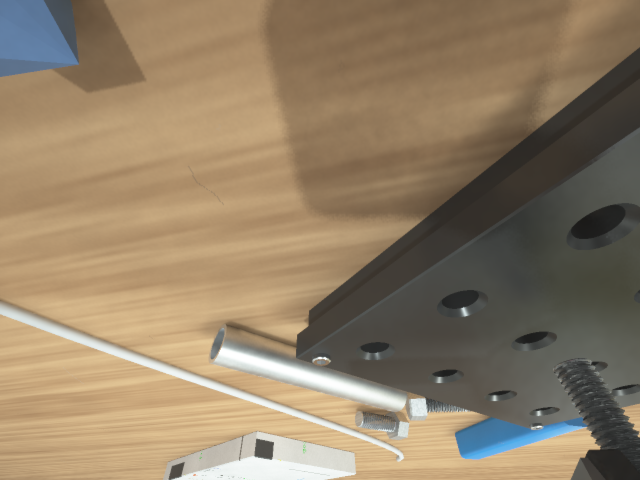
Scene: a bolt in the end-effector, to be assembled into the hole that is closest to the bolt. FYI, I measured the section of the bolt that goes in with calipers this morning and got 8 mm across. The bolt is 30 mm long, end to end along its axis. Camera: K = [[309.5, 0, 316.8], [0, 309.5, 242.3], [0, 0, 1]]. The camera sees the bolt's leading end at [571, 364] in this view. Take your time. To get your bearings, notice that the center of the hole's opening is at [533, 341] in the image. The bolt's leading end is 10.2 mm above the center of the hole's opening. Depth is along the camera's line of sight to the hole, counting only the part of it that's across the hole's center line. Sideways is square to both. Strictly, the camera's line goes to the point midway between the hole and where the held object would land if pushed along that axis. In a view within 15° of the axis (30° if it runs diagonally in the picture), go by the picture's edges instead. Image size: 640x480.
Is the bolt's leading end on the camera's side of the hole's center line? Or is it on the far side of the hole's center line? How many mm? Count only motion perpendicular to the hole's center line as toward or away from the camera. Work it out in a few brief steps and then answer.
Tip at [571, 364], hole at [533, 341]
Gap along the axis ≈ 10.2 mm
Pushed straight in, it lands at [547, 325]
Its miss has a component of 12.3 px towards the camera
Scale that way ≈ 1.68 px/mm
Offset = 12.3 / 1.68 = 7.3 mm
=> Camera's side, 7.3 mm
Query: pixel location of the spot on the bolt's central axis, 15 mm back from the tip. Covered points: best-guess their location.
[617, 439]
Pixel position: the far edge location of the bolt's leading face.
[573, 369]
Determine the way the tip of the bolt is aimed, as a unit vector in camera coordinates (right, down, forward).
[-0.04, -0.71, 0.71]
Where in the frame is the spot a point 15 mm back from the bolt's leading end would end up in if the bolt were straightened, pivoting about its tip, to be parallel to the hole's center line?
[614, 440]
